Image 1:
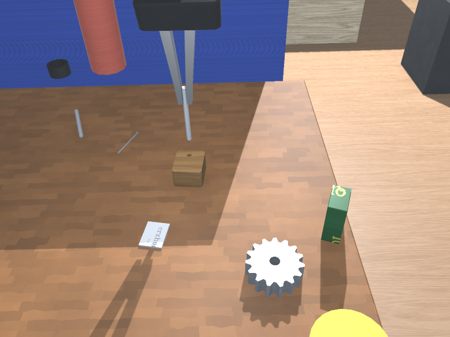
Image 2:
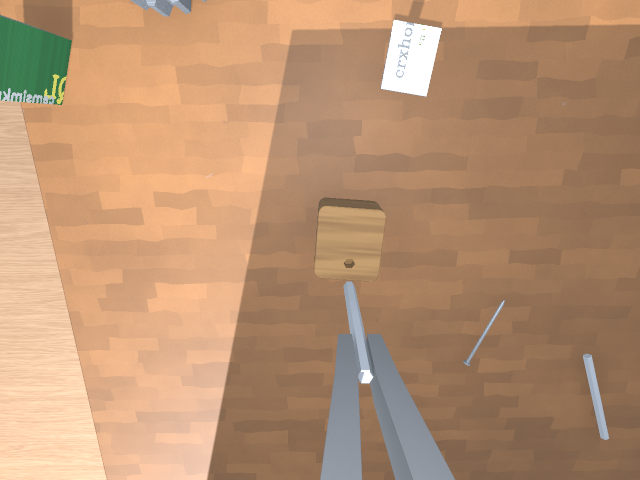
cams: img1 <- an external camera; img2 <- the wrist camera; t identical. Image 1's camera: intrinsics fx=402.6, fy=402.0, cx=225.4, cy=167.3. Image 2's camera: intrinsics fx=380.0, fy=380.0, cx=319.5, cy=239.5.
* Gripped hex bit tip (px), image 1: (189,139)
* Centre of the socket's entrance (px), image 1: (189,155)
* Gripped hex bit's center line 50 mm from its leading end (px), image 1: (185,102)
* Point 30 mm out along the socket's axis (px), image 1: (186,134)
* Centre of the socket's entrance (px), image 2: (349,263)
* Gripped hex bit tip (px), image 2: (349,285)
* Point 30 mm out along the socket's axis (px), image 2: (354,287)
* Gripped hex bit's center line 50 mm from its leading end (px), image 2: (359,343)
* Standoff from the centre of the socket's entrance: 20.9 mm
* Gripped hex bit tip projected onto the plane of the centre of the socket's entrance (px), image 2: (346,269)
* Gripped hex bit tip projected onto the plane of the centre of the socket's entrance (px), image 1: (190,153)
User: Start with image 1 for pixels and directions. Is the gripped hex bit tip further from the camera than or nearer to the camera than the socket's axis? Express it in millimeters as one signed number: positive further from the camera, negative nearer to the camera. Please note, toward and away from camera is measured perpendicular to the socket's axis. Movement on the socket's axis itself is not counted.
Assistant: 3.1
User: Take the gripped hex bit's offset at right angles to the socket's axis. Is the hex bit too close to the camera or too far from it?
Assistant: Too far
